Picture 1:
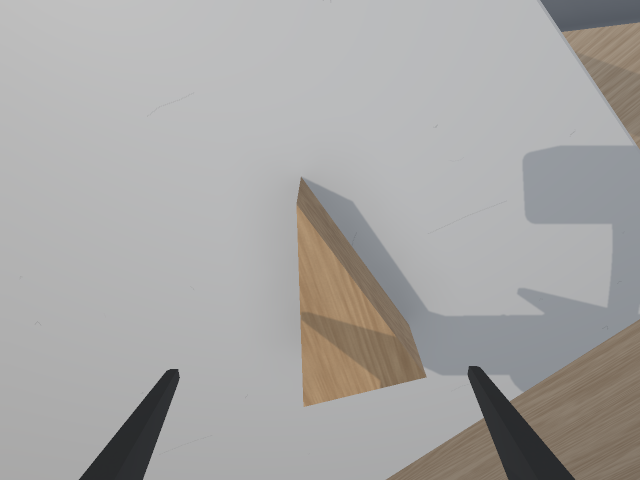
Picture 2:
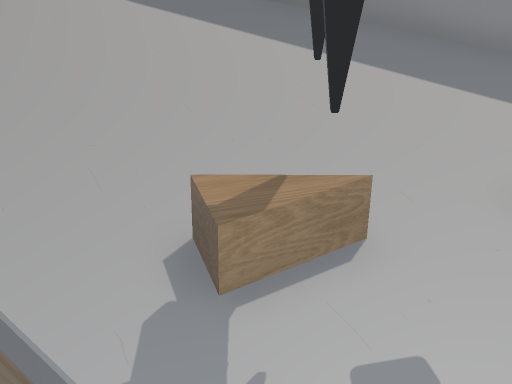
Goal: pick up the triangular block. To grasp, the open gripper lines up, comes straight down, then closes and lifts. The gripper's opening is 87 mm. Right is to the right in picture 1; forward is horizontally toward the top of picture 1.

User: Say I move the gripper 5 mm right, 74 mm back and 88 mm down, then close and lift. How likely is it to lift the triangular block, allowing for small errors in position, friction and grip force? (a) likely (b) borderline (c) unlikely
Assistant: b

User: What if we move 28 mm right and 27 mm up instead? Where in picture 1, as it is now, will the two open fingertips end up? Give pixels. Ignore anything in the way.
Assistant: (258, 449) and (619, 446)

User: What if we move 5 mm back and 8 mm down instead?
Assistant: (189, 368) and (457, 365)
